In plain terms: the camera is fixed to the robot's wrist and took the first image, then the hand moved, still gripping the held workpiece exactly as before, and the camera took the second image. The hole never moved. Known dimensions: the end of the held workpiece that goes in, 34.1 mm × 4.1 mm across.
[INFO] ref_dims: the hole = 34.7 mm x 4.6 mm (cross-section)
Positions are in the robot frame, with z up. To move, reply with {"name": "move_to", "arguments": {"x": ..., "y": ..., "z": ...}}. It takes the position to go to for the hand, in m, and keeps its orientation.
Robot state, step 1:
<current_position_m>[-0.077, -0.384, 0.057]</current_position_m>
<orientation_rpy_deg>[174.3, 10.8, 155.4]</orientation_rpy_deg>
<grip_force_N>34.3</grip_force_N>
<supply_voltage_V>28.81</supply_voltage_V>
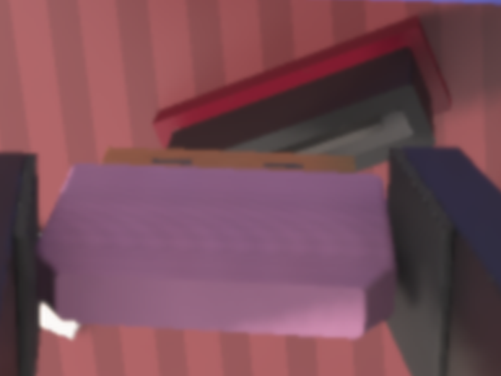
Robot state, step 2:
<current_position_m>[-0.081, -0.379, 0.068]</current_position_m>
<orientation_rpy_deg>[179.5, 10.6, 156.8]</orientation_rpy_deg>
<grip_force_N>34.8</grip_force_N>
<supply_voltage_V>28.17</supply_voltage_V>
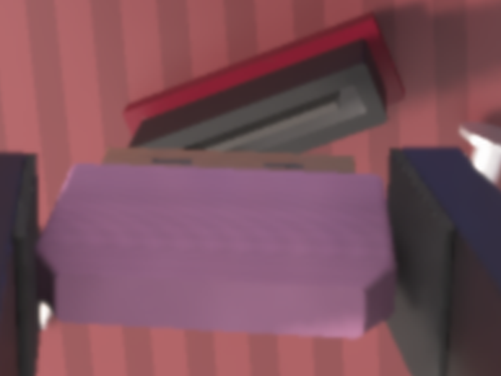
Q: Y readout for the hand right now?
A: -0.379 m

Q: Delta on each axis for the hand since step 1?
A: [-0.004, 0.005, 0.011]
